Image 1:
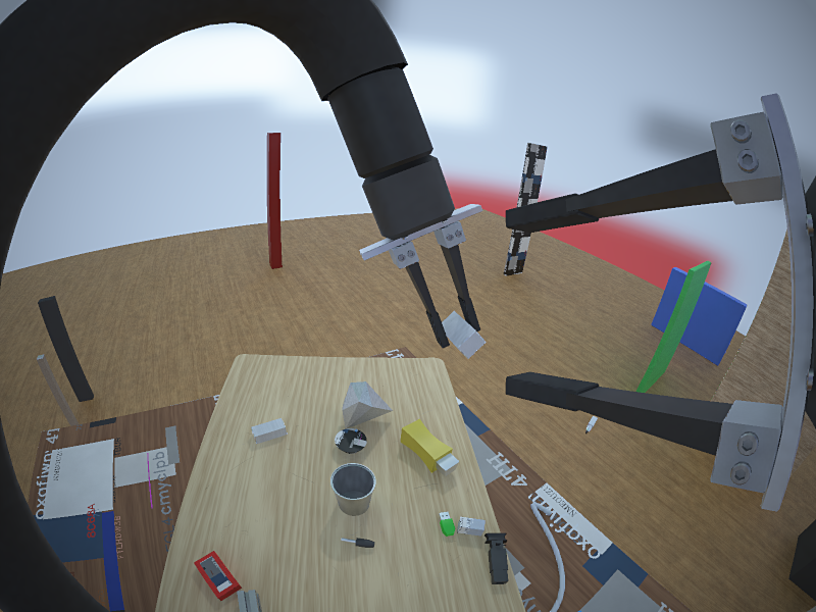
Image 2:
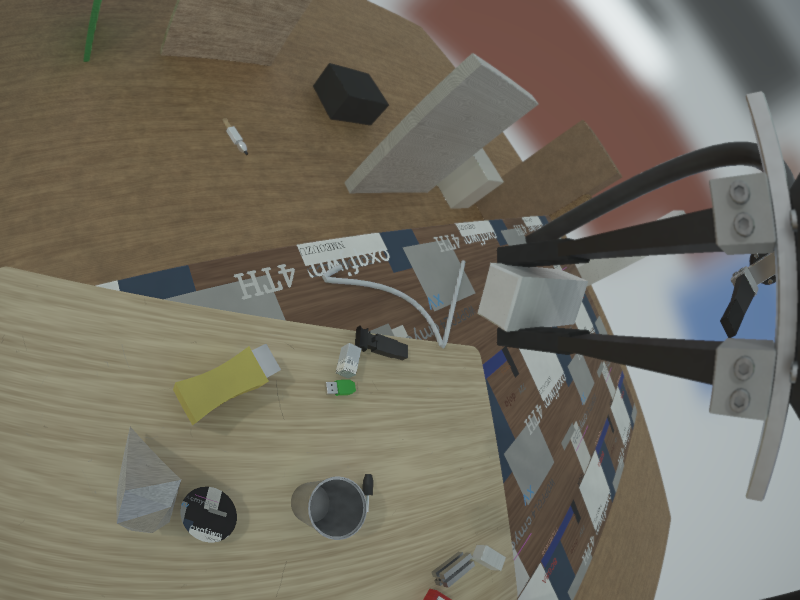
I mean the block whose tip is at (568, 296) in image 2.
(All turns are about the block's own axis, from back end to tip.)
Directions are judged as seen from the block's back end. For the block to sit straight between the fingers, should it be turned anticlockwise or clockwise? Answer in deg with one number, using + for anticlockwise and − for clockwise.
21
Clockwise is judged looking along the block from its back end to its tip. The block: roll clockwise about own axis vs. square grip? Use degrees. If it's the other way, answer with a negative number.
21
